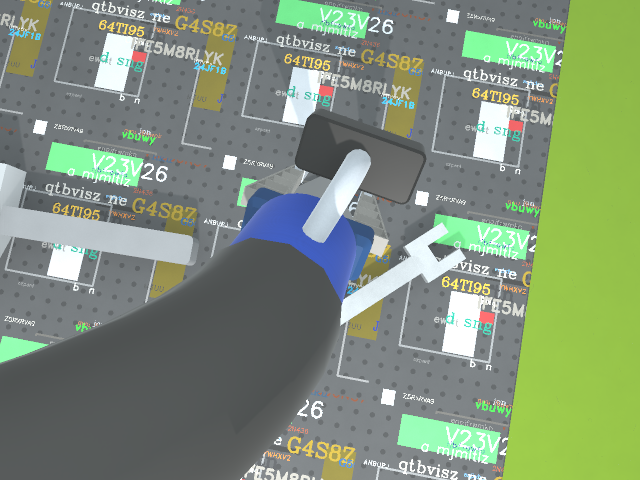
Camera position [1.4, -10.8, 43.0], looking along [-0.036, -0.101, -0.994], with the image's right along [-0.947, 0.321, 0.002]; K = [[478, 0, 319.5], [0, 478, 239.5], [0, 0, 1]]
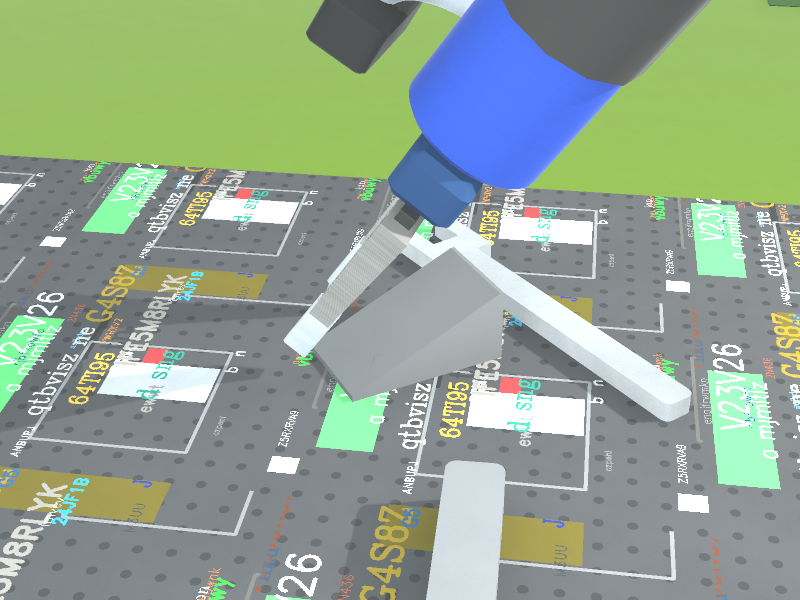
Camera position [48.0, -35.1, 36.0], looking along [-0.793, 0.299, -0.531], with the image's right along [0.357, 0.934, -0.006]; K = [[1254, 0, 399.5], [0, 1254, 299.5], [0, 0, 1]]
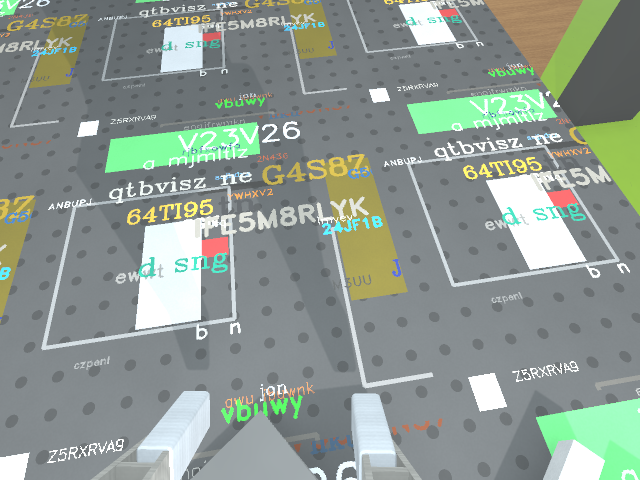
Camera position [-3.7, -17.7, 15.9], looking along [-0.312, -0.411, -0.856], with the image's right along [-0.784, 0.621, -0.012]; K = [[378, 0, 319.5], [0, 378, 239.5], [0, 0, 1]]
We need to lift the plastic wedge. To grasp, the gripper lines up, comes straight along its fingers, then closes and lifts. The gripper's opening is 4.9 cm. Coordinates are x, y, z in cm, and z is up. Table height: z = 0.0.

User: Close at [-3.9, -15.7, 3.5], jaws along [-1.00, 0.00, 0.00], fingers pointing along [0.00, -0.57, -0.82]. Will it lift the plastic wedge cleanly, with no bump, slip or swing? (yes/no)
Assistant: no
